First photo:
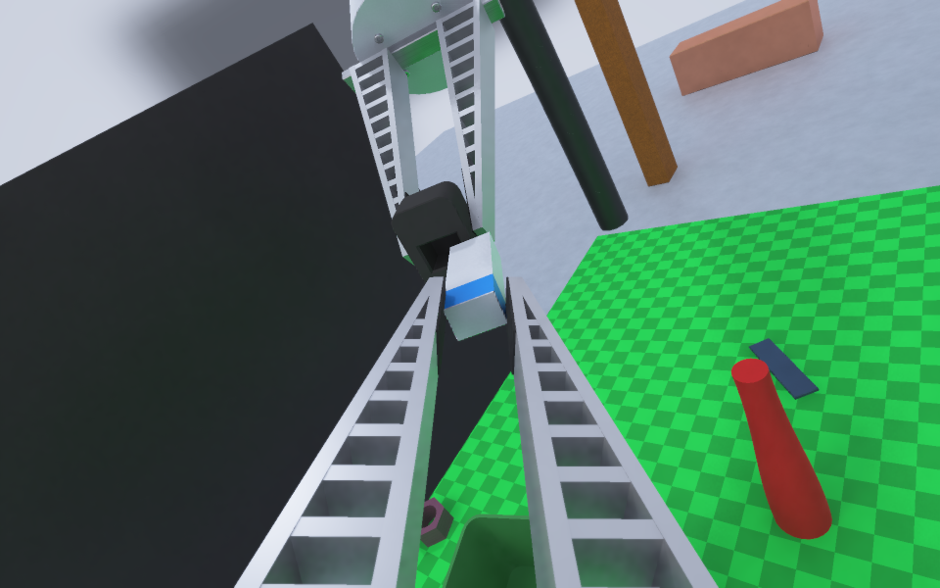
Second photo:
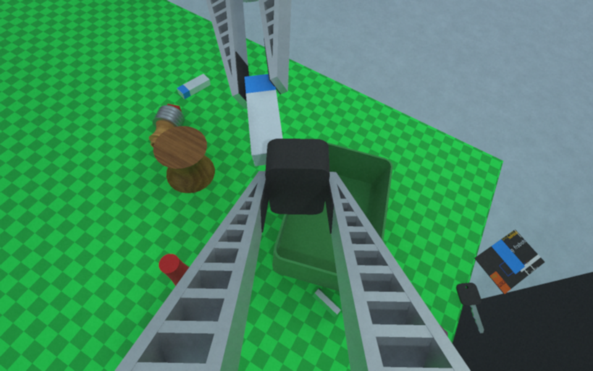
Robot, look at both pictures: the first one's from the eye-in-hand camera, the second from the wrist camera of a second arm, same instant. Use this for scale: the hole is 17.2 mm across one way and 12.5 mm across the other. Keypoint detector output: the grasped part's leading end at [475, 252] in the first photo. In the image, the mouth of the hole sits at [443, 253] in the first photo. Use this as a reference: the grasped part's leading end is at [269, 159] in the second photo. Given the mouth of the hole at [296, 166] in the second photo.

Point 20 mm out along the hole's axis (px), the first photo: [435, 280]
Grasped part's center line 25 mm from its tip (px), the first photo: [475, 279]
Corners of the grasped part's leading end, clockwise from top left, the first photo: [450, 247], [489, 231], [500, 257], [462, 272]
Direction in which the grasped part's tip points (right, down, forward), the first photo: [0.01, -0.46, 0.89]
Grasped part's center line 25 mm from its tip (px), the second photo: [264, 119]
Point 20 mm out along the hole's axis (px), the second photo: [296, 135]
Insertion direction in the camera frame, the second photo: [-0.02, 0.87, -0.49]
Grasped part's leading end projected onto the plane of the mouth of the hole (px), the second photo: [268, 167]
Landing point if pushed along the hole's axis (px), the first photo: [476, 245]

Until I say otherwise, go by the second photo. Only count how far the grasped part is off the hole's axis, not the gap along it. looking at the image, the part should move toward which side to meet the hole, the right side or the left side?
the right side

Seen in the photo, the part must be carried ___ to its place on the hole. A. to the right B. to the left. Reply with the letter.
A

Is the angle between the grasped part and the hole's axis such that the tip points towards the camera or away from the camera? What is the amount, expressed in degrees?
5° away

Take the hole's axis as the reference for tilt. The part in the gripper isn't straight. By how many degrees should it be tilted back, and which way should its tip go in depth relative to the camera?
5°, tip toward the camera

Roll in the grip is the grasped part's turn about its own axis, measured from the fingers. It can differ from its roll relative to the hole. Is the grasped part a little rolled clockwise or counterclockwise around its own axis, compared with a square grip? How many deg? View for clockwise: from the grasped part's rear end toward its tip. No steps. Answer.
23° counterclockwise

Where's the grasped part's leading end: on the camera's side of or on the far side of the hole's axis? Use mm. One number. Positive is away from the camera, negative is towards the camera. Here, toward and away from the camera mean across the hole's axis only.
2.6

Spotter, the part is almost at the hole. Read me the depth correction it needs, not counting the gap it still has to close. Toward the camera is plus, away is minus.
+2.6 mm

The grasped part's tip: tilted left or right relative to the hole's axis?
Right

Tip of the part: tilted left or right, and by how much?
Right by 9°
